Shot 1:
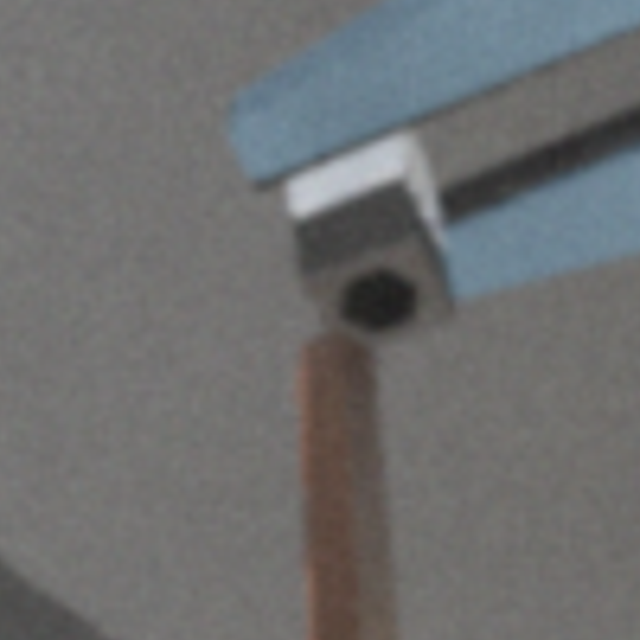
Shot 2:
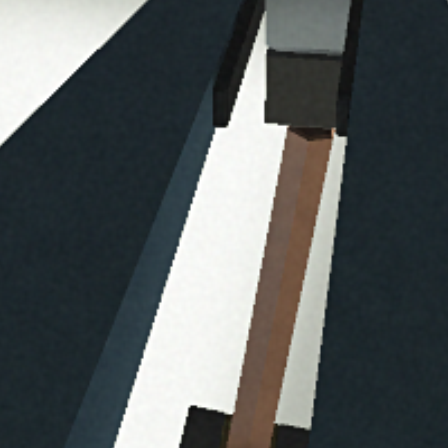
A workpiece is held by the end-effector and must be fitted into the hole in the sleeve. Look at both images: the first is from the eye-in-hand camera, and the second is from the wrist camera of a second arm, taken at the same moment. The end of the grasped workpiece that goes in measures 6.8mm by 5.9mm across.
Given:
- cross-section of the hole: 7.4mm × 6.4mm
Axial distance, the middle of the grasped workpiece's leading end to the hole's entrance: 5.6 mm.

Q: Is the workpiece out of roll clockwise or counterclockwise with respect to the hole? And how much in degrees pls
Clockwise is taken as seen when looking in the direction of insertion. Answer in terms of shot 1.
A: 0°

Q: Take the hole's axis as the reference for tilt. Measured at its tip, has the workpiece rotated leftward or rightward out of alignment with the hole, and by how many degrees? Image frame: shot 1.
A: Rightward, 2°

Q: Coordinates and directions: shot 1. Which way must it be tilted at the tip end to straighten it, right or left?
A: left

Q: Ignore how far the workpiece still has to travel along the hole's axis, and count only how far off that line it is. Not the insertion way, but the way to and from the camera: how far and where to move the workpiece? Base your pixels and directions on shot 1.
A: 1.2 mm closer to the camera

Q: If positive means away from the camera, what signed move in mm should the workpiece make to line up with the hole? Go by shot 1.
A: -1.2 mm

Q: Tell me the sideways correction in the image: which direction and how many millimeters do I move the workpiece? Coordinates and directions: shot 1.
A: Right, 4.3 mm

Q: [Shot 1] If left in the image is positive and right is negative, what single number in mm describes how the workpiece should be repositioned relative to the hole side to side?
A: -4.3 mm

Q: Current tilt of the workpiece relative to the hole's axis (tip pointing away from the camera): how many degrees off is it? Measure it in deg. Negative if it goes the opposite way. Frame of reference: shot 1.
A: +8

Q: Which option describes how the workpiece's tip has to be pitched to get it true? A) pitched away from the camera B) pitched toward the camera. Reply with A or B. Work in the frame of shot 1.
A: B

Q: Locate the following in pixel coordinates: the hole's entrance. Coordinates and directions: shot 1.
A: (379, 301)

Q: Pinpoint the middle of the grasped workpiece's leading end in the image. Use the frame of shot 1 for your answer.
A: (335, 361)

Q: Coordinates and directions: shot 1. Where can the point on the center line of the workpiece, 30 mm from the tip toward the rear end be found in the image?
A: (349, 576)

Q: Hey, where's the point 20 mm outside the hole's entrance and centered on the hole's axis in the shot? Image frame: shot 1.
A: (403, 458)

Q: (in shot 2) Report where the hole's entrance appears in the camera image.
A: (310, 104)

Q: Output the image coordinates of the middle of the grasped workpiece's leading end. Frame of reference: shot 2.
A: (311, 123)

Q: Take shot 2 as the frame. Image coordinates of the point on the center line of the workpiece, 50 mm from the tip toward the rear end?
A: (253, 420)

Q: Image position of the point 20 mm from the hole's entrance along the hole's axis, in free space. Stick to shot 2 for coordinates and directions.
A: (306, 240)

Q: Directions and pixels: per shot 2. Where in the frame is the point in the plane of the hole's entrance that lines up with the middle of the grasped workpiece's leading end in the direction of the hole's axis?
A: (312, 84)

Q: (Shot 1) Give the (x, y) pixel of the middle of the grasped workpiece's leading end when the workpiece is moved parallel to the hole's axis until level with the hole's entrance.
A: (330, 319)
